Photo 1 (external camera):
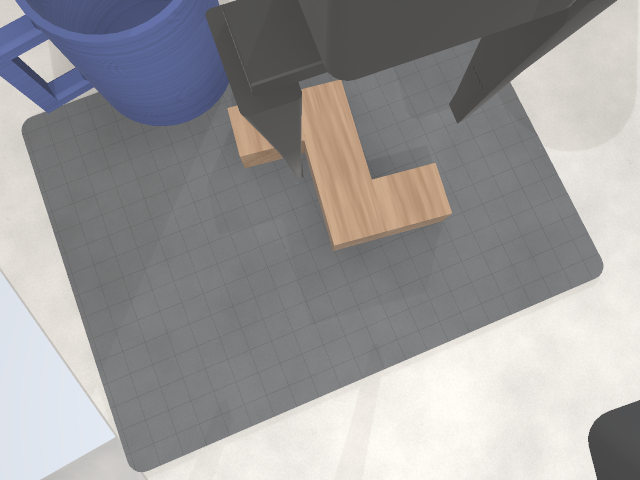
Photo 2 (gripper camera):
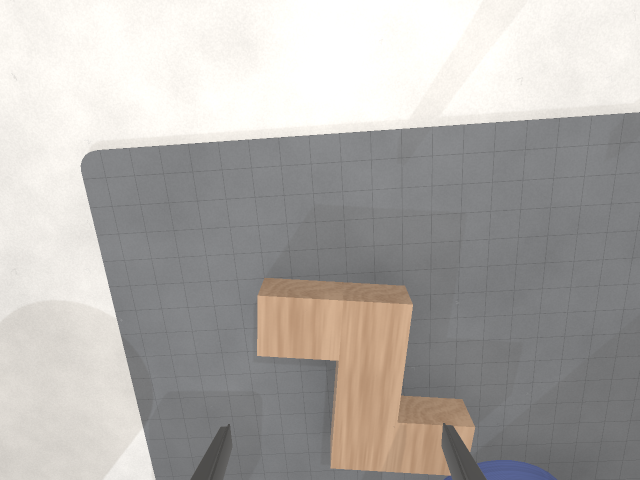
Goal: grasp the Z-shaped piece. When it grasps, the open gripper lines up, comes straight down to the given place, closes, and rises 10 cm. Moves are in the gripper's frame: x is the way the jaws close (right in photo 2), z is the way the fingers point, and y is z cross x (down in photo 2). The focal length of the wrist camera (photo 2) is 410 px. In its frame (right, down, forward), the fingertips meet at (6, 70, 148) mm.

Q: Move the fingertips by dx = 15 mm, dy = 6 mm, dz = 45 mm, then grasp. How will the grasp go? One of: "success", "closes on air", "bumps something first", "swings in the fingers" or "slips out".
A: success

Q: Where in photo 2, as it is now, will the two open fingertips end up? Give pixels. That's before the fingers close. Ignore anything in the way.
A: (285, 373) and (448, 372)

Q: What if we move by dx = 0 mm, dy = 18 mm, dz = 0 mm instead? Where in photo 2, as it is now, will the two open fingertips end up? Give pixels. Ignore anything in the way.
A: (235, 473) and (439, 473)

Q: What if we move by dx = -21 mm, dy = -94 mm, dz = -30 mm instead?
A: (72, 198) and (408, 190)
